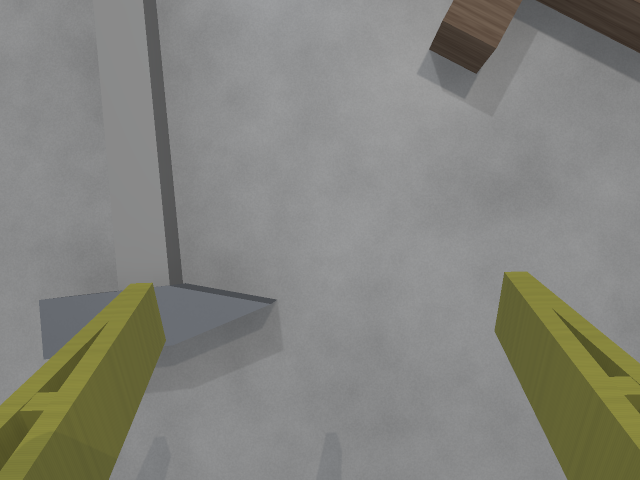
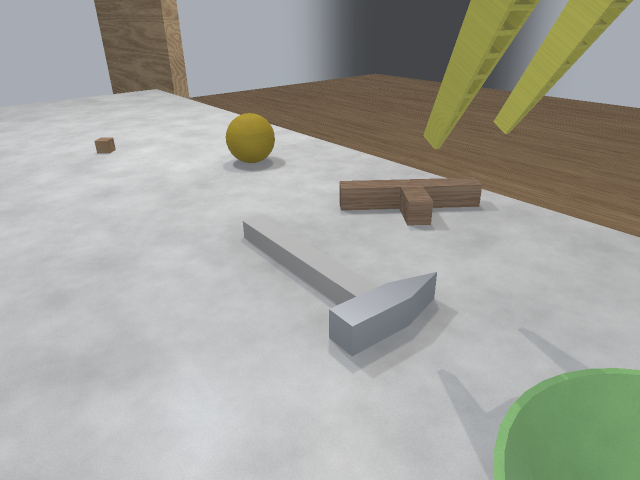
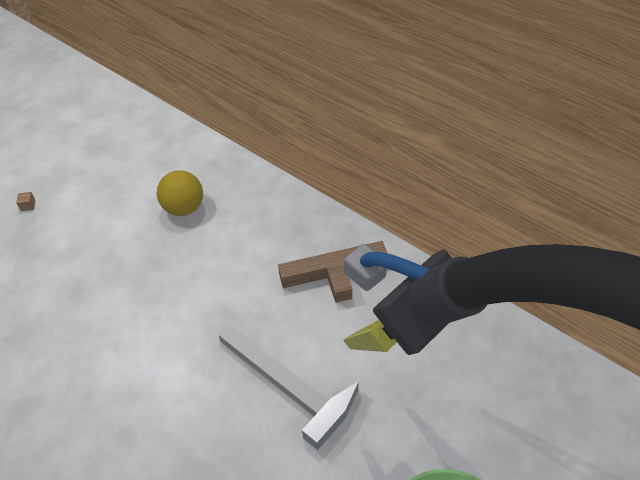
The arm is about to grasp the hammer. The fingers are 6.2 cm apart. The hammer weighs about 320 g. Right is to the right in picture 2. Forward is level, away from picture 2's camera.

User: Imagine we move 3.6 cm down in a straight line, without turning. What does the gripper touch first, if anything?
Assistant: Nothing
